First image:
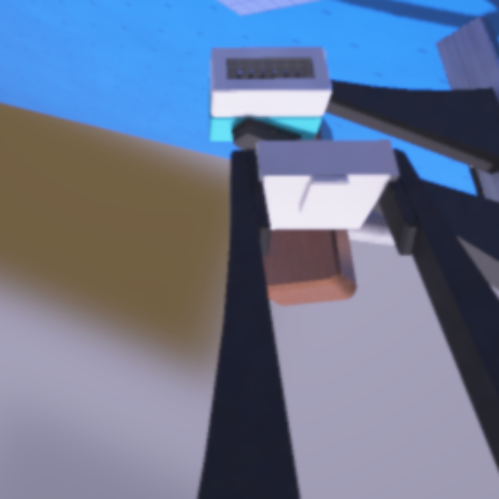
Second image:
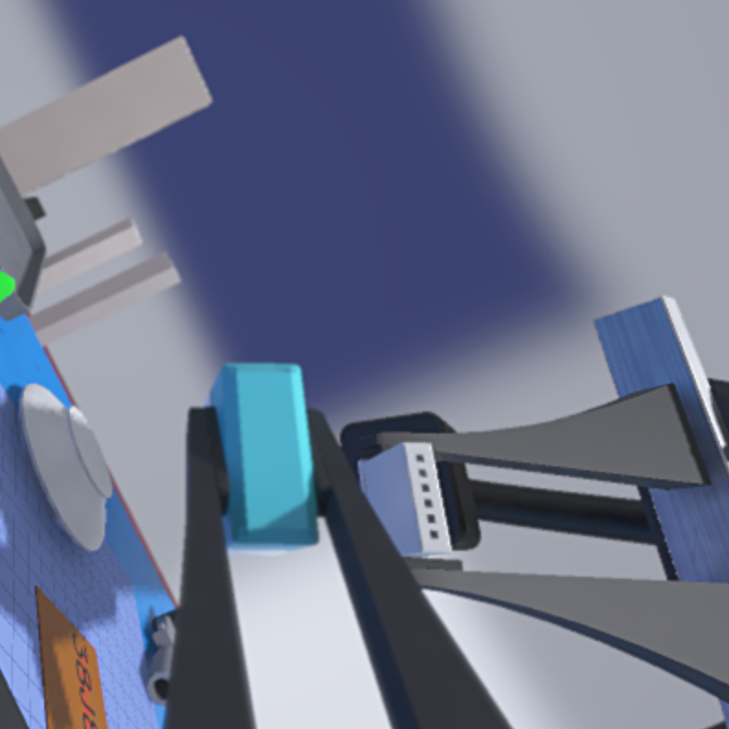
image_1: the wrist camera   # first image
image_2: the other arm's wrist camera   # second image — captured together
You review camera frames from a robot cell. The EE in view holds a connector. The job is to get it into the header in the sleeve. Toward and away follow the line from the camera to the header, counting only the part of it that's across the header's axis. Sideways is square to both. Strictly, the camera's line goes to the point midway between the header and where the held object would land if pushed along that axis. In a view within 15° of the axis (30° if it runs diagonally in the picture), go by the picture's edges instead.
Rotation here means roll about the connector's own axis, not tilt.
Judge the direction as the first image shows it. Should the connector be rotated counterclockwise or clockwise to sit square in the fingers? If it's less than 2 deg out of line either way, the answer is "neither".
neither
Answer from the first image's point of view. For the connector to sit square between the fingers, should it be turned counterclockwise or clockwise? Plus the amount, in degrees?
0 deg
